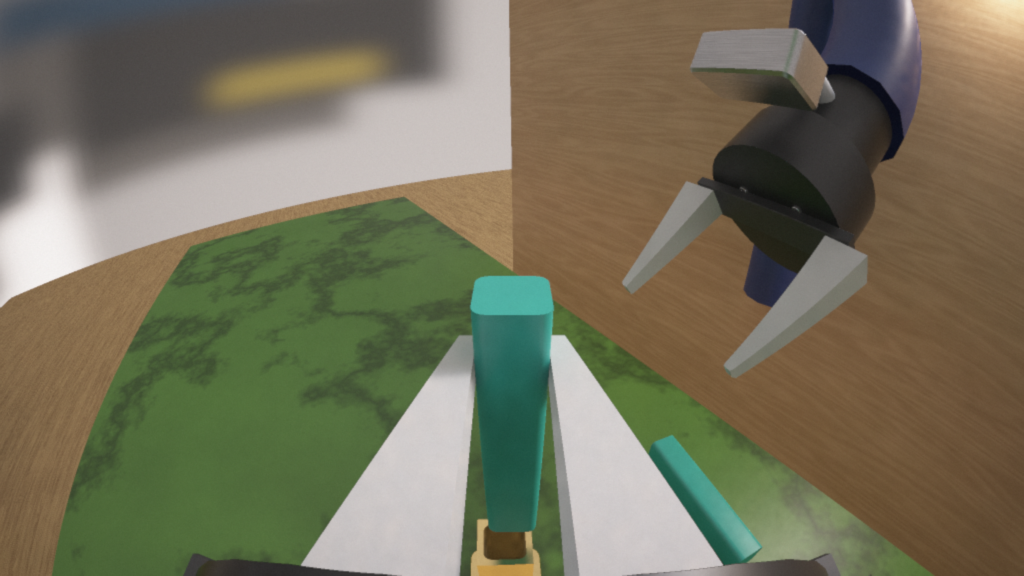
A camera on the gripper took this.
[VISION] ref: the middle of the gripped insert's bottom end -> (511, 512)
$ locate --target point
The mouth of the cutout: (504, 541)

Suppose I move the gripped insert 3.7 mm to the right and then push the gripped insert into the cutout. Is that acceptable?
Not yet. That move goes the wrong way. Roll the gripped insert 2.0 deg anticlockwise, as seen from its rear end. Shift the gripped insert 3.7 mm to the left. Then slide it straight in.
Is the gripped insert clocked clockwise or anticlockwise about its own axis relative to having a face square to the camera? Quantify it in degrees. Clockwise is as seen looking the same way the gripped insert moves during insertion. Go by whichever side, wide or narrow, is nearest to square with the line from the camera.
0.0 deg
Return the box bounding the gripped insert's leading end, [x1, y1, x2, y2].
[487, 493, 536, 531]
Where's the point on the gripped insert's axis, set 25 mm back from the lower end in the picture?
(511, 478)
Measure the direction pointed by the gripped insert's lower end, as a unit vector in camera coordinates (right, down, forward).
[0.00, 0.88, 0.48]
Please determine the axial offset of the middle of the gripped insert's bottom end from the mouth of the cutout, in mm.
26.4
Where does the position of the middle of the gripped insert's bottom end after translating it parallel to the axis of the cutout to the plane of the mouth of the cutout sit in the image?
(512, 540)
